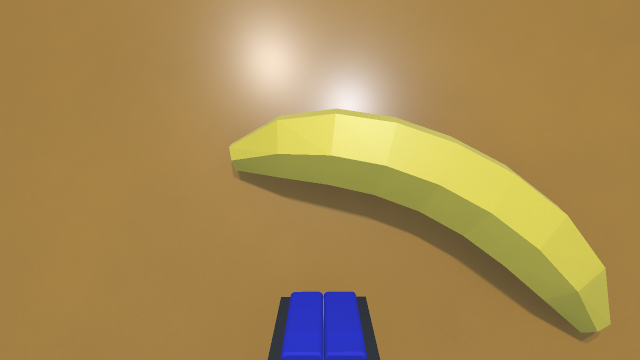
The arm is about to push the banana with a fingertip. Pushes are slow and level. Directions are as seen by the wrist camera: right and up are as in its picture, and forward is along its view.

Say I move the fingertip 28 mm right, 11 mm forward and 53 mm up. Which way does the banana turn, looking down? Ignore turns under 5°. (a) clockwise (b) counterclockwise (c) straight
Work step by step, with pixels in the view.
The push goes from (323, 332) to (411, 151).
In the view, it goes mostly up.
The center of mass is at (429, 187).
The push's line passes left of the center of mass.
Pushing up, left of the center of mass, turns it clockwise.
Answer: a
